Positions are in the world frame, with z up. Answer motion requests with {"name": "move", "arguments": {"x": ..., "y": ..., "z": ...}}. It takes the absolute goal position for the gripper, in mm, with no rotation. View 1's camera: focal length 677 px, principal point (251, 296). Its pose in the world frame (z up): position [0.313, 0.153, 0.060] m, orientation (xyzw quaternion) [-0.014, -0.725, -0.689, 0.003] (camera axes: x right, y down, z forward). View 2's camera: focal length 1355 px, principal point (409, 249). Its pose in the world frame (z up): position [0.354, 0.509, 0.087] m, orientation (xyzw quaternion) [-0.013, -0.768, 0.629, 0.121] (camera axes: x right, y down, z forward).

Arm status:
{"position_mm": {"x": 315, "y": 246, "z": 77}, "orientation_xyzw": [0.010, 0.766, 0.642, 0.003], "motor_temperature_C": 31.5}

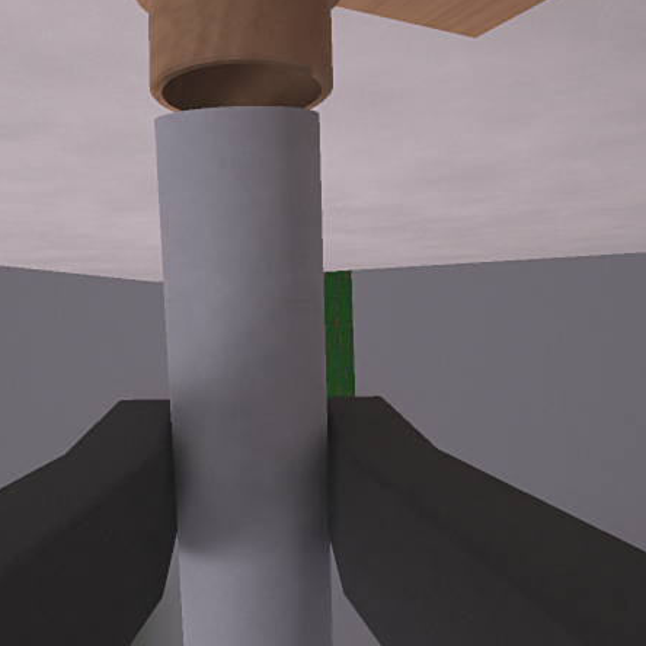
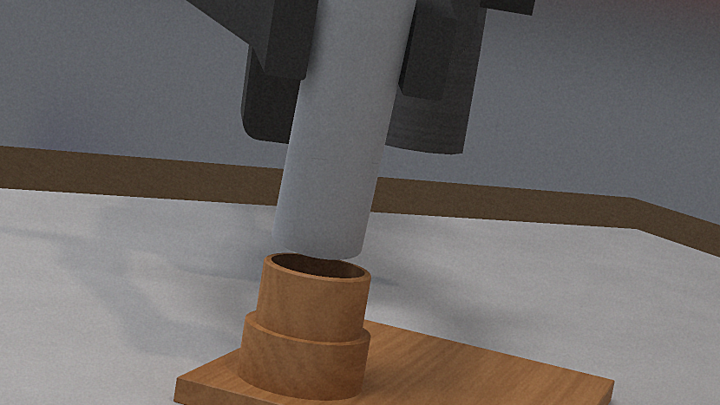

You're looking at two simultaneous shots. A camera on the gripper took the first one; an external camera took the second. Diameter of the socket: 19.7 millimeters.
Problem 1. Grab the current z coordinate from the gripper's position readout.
77 mm
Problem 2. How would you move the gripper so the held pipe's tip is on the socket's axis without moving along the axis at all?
{"name": "move", "arguments": {"x": 314, "y": 250, "z": 77}}
